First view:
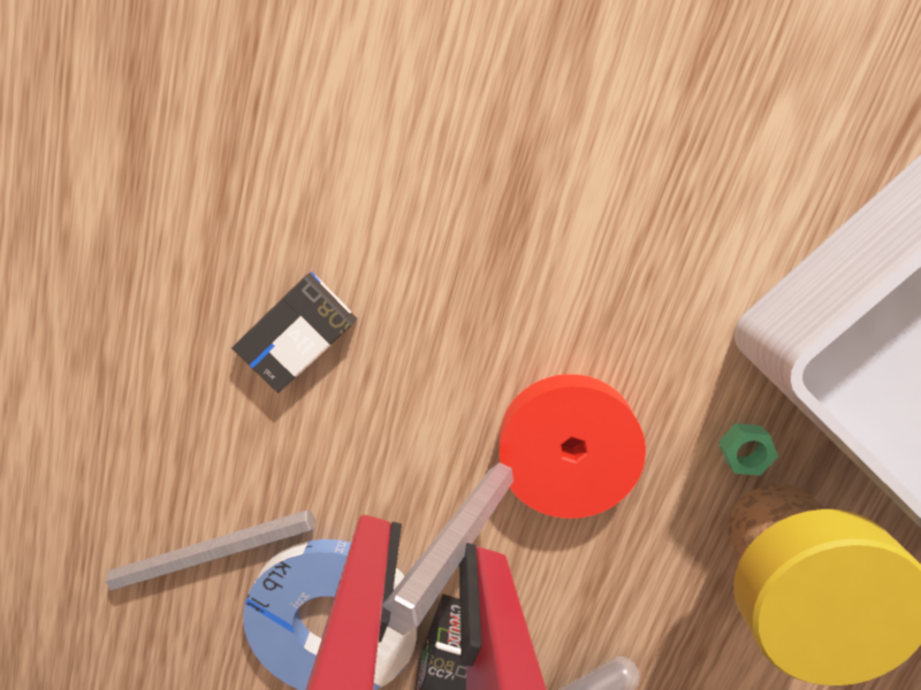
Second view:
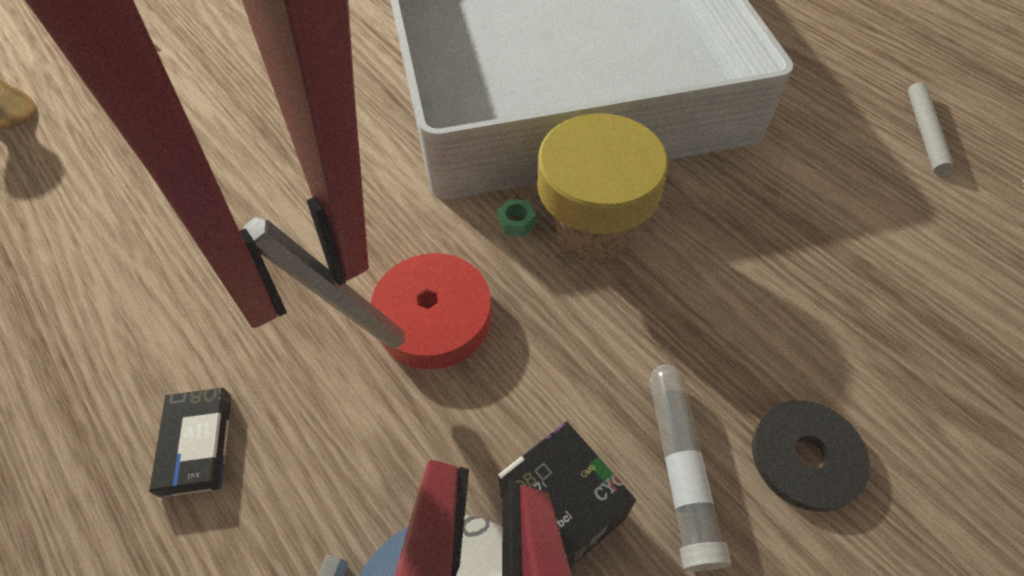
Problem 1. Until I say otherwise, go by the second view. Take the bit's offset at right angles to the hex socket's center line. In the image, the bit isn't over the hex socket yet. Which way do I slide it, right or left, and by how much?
Right, 13.4 mm

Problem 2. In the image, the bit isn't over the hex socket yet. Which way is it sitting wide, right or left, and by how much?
Left, 13.4 mm

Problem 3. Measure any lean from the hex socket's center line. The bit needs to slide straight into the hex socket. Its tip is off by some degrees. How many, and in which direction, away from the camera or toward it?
3 degrees, away from the camera.

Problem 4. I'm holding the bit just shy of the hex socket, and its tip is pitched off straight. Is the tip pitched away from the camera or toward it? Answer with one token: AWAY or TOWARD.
AWAY

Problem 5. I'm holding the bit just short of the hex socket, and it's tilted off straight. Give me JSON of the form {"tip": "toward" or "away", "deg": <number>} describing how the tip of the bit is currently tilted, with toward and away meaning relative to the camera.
{"tip": "away", "deg": 3}

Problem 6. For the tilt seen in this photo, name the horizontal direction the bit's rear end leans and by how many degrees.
Left, 17°

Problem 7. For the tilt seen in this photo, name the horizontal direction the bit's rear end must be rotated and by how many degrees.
Right, 17°

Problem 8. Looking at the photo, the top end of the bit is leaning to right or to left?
left

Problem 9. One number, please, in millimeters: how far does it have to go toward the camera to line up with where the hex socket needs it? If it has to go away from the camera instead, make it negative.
-15.9 mm
